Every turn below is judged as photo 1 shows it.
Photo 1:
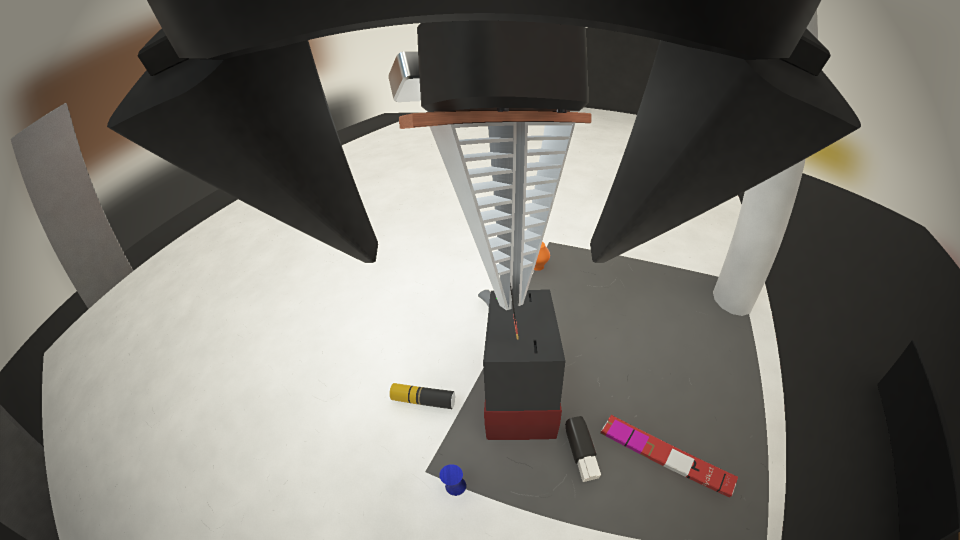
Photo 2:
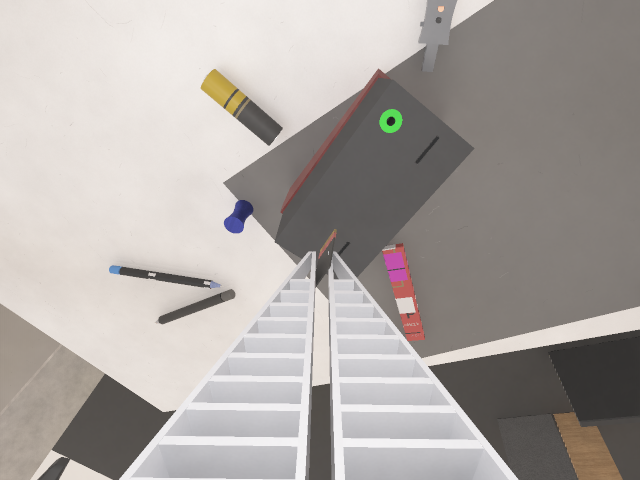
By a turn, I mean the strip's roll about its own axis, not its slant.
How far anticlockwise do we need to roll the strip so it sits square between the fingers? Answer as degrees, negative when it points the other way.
+30.8
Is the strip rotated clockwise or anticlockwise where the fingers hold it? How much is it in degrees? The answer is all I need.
30.8 degrees clockwise
